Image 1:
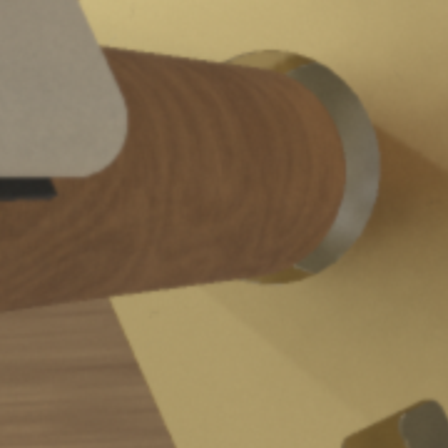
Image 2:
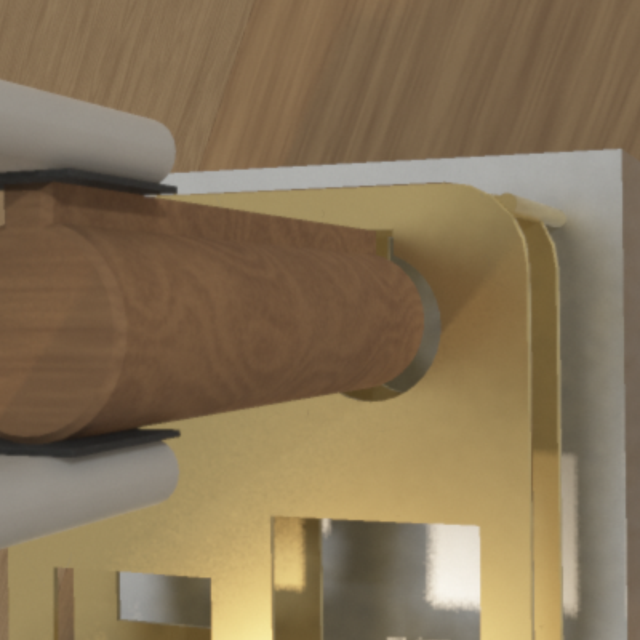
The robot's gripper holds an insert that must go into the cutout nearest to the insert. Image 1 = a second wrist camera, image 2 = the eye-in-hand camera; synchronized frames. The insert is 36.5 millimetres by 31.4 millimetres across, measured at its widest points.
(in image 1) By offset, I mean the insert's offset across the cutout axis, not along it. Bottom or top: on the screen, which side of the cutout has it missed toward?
bottom
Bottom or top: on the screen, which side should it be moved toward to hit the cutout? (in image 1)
top
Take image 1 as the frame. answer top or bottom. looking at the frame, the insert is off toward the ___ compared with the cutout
bottom
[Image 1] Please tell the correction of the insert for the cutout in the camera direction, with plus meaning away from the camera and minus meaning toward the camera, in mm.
-1.3 mm
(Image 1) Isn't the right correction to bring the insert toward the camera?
Yes
